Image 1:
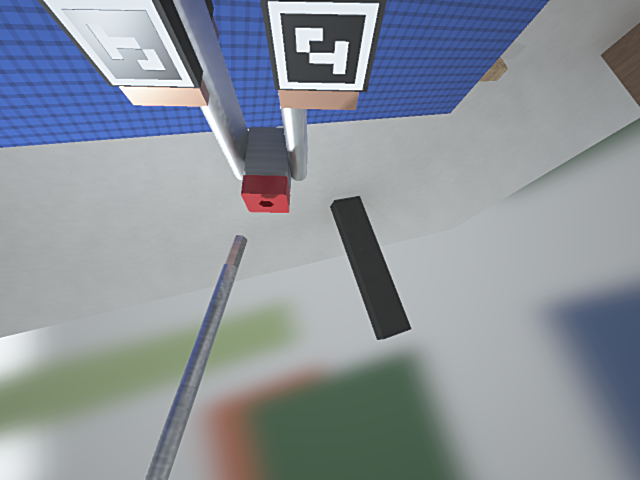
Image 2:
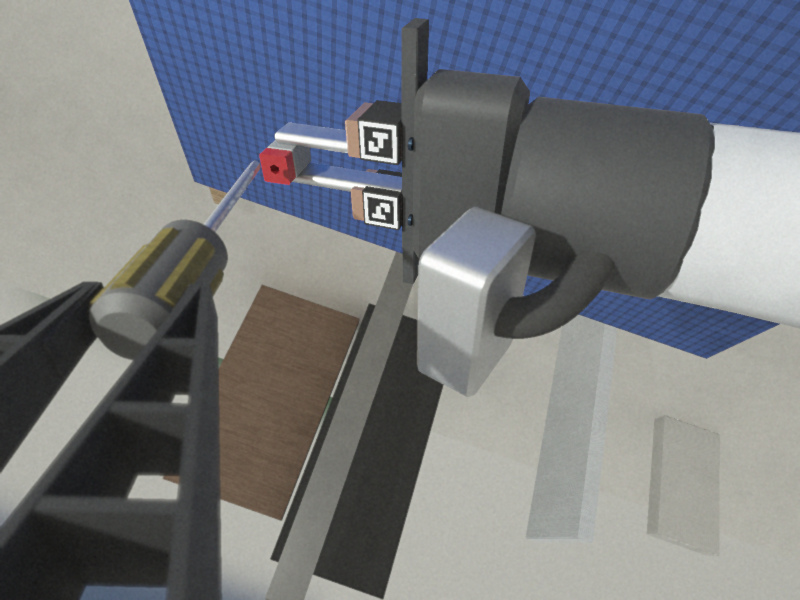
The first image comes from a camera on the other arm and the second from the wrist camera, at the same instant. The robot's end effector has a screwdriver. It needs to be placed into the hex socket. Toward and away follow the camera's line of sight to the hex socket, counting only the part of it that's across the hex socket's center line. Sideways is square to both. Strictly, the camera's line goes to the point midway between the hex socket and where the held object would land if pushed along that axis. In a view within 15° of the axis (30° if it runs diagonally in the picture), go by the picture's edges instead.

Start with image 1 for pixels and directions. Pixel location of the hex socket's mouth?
x=266, y=204

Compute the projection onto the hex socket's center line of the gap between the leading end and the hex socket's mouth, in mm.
10.5 mm

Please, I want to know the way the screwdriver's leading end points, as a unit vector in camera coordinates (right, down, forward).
[0.15, -0.82, 0.56]

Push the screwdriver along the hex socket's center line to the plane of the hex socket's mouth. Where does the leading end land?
x=244, y=205

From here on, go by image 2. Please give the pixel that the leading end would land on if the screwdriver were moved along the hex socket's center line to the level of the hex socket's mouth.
x=268, y=153

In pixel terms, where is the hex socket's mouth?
x=274, y=169

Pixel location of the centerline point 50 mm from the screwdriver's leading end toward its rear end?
x=215, y=219

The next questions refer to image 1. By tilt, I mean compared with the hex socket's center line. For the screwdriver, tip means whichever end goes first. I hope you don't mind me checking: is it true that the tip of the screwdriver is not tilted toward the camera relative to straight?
Yes

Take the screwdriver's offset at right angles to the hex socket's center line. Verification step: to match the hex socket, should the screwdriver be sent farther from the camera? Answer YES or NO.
NO

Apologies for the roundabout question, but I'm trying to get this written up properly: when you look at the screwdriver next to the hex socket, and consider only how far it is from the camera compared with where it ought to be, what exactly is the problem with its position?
It's too far from the camera

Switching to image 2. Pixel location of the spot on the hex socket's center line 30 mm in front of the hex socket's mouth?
x=238, y=205

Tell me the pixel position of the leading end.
x=256, y=165

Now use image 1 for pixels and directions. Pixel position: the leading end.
x=241, y=238

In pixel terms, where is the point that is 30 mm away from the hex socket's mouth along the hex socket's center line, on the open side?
x=257, y=305

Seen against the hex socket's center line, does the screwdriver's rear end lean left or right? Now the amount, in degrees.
left, 10°

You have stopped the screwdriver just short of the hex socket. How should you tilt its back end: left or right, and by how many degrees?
Right, 10°

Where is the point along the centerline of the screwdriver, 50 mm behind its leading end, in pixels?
x=169, y=441

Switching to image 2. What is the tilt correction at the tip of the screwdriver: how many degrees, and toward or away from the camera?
16° toward the camera

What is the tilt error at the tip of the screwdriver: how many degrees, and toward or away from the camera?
16° away from the camera
